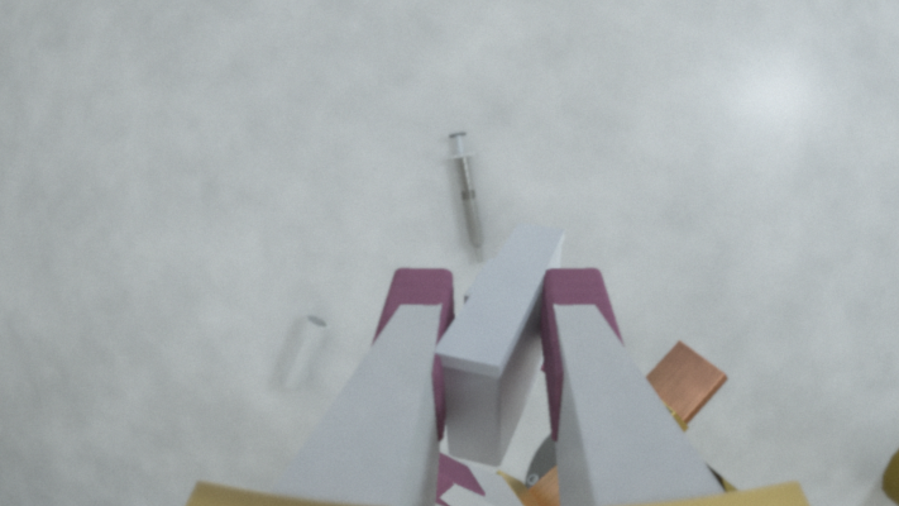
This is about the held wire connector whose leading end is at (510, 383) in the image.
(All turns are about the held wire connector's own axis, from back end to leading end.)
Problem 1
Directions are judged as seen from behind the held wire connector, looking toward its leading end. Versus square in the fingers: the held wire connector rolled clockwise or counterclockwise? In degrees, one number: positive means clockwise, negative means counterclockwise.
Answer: 18
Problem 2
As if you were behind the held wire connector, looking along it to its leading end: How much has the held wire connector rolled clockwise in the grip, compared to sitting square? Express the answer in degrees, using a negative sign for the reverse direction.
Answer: 18
